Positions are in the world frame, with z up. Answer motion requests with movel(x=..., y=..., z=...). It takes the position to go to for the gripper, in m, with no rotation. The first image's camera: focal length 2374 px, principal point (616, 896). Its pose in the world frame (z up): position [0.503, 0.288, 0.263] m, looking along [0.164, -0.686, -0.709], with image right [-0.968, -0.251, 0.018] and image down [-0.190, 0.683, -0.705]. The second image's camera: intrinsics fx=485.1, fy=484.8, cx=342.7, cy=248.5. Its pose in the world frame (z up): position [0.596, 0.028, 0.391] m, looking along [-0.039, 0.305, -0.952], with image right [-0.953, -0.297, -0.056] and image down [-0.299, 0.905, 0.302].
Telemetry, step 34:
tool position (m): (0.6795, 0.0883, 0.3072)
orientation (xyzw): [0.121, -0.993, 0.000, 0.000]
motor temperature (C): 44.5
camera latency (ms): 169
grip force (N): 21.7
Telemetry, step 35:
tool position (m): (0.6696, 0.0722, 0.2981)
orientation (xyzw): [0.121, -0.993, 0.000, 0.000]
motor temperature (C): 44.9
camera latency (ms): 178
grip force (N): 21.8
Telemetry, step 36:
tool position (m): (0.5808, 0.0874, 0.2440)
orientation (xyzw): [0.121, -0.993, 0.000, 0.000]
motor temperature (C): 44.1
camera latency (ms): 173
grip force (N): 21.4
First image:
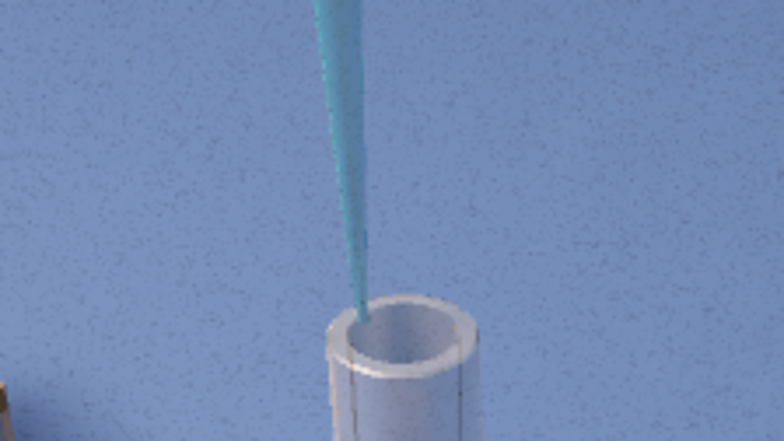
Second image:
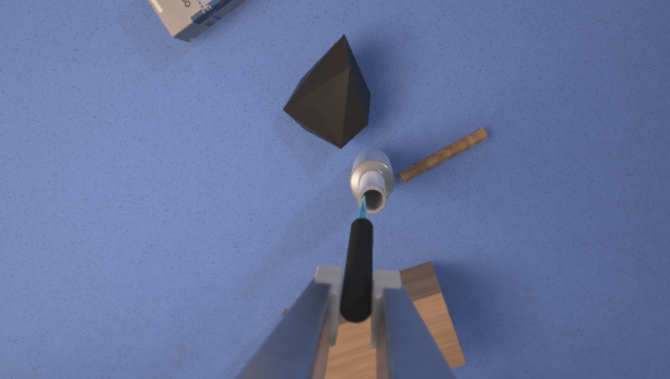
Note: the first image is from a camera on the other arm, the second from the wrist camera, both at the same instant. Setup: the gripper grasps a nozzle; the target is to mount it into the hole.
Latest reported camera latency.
173 ms
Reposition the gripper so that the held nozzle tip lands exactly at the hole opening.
movel(x=0.5760, y=0.0882, z=0.2438)
